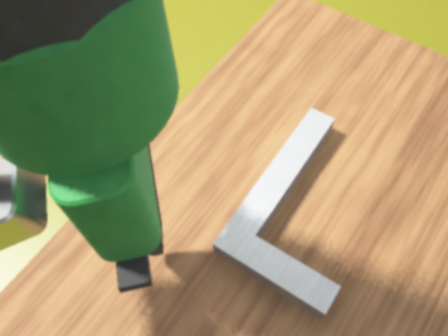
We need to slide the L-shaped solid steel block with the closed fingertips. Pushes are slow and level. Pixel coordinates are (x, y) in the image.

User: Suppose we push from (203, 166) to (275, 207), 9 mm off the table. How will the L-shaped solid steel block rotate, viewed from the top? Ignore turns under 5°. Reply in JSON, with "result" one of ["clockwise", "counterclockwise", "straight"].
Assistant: {"result": "straight"}
